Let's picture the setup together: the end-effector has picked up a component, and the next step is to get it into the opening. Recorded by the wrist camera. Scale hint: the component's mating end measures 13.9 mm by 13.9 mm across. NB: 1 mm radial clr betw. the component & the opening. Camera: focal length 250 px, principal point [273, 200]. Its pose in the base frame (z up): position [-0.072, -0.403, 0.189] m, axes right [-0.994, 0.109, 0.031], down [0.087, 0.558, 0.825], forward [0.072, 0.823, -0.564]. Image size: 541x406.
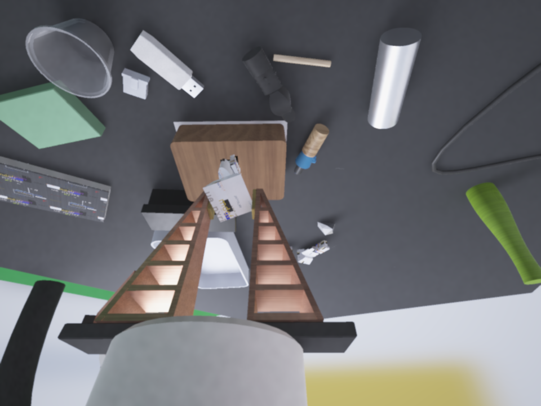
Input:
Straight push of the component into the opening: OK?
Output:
Not yet. Swing the component's tail end 3° to the left and 18° further from the camera, pivoting on its tip. Twist it 16° clockwise, as seen from its tail end. Shift the component 6 mm further from the camera. Then guide it straight in.
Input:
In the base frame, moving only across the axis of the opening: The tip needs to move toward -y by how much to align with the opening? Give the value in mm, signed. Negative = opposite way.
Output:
-6
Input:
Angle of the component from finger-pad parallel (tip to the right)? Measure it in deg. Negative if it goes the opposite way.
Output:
-9
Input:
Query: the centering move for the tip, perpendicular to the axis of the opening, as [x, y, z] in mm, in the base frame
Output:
[2.2, 5.9, 1.1]
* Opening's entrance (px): [229, 163]
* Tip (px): [229, 164]
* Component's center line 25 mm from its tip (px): [229, 175]
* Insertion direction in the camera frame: [-0.03, -0.71, 0.70]
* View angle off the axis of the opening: 37°
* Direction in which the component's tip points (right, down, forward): [-0.16, -0.47, 0.87]
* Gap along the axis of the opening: 10 mm
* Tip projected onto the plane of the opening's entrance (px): [230, 157]
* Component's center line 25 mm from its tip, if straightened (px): [226, 183]
